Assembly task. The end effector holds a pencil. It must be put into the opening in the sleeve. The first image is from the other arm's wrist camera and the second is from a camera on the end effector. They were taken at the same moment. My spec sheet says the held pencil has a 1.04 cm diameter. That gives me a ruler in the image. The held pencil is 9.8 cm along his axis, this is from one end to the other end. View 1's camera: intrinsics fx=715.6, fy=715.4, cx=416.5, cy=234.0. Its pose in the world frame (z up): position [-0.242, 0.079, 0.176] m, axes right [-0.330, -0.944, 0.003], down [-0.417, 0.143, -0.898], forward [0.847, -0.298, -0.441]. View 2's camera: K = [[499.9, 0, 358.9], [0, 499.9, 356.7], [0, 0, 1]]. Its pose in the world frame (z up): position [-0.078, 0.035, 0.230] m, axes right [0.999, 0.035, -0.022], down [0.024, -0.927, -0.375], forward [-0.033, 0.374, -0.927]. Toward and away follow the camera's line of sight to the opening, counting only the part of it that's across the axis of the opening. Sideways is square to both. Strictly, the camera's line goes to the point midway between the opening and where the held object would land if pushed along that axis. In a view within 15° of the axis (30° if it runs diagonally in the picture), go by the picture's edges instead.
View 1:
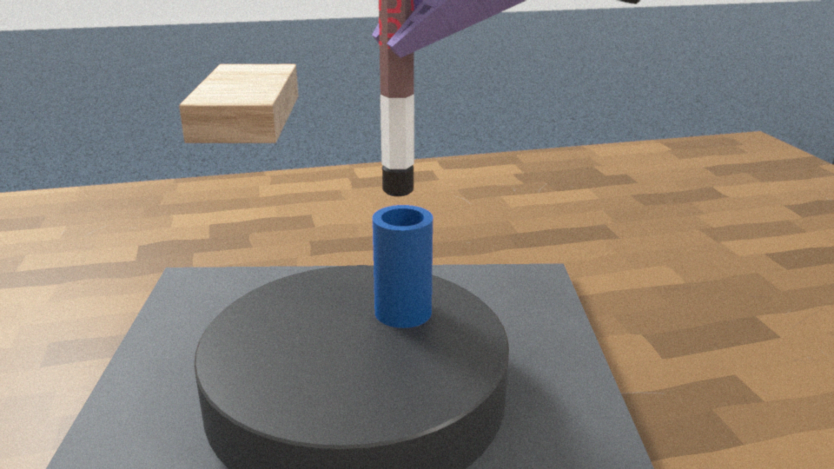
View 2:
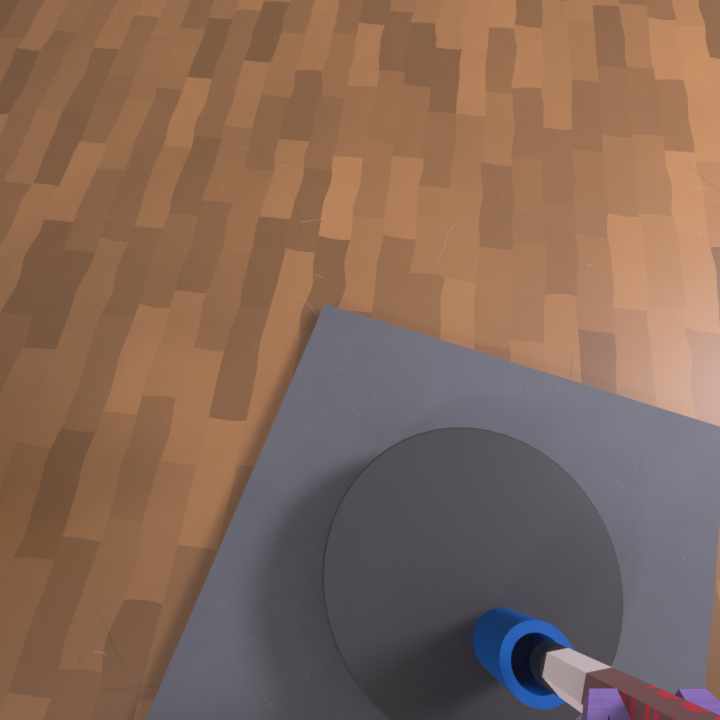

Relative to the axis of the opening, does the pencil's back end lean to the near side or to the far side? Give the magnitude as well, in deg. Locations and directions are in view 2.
0°
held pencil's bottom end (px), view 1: (398, 191)
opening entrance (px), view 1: (402, 217)
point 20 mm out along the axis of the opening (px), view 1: (402, 161)
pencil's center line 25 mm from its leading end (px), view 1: (397, 118)
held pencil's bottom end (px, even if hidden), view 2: (550, 664)
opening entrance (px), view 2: (538, 663)
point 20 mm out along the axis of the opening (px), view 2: (565, 680)
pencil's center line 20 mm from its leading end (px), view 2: (581, 682)
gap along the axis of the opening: 9 mm
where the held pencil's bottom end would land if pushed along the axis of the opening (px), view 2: (538, 657)
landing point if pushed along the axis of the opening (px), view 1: (398, 217)
